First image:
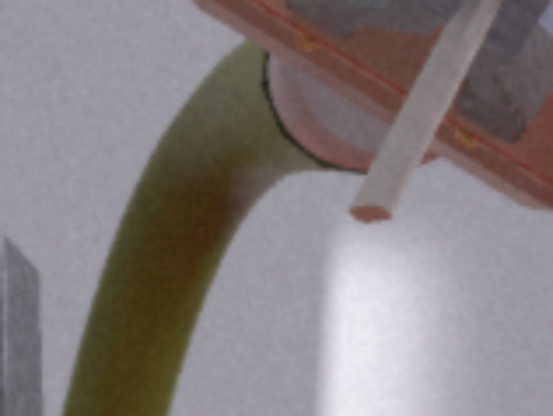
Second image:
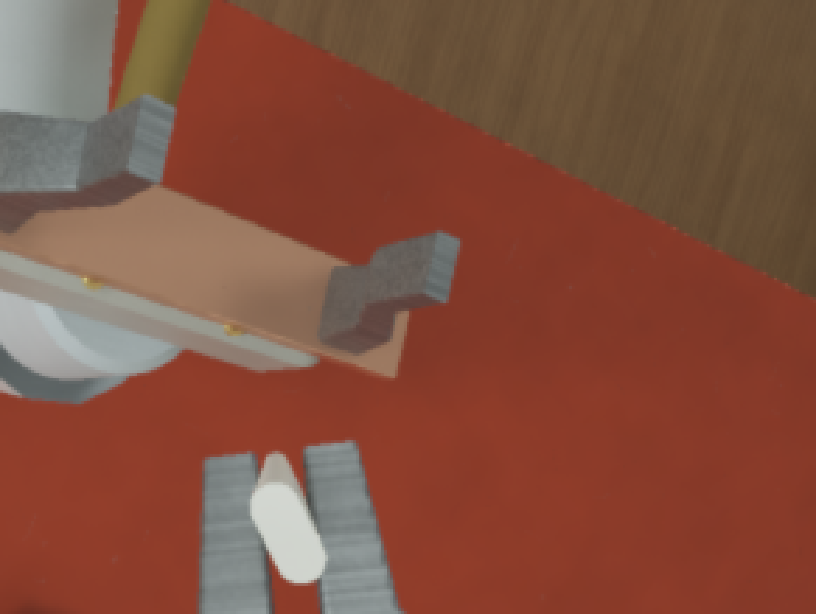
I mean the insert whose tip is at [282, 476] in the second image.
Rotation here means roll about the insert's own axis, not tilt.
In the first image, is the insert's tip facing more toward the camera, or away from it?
toward

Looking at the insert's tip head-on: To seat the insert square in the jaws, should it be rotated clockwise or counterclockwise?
counterclockwise
